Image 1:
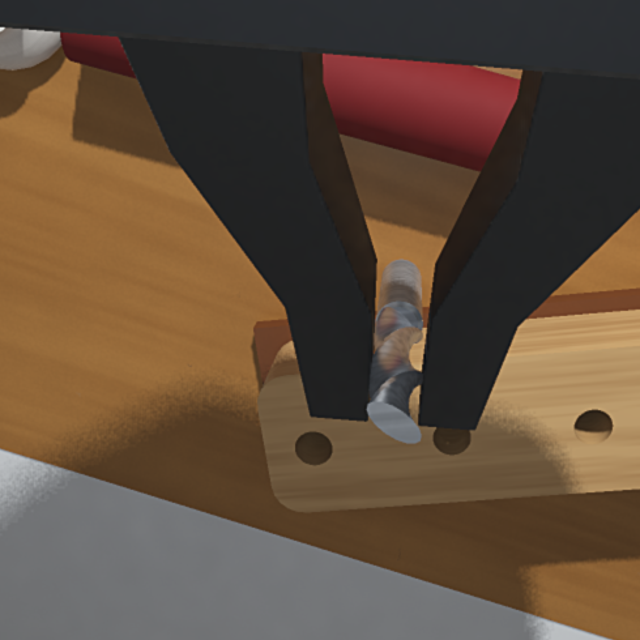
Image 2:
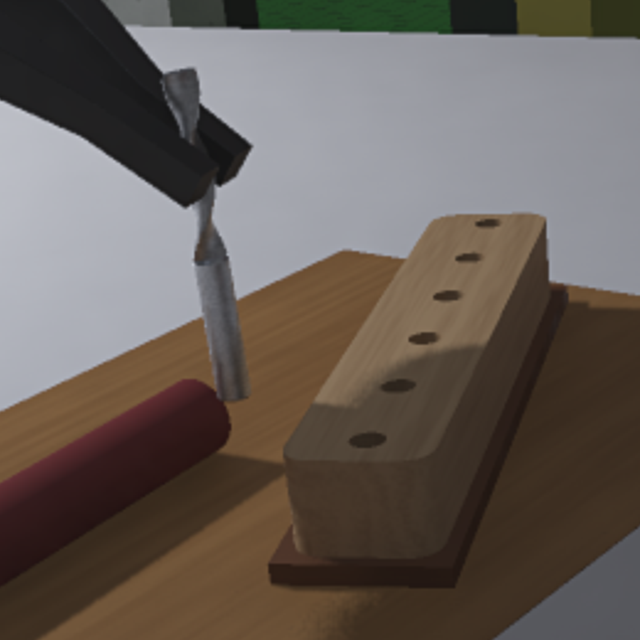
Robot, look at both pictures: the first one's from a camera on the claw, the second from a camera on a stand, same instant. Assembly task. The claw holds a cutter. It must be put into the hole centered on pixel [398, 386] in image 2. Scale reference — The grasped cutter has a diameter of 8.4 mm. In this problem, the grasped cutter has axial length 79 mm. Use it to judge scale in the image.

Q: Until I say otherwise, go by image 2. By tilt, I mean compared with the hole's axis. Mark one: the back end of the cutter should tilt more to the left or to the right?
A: right

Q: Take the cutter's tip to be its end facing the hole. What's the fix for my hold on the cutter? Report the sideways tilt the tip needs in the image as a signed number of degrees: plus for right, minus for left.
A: -2°

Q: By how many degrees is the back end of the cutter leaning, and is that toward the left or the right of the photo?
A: 2°, toward the left.

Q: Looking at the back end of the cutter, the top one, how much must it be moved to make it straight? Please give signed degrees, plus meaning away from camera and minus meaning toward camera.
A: -2°

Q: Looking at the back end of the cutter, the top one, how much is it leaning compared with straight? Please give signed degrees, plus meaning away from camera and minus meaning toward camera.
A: +2°

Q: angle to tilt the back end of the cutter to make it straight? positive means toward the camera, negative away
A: +2°

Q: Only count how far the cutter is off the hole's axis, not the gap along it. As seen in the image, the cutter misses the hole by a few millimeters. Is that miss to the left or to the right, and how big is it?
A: To the left, 39.5 mm

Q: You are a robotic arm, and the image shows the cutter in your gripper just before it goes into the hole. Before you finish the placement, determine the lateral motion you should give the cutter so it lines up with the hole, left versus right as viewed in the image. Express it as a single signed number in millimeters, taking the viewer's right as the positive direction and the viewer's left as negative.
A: +39.5 mm
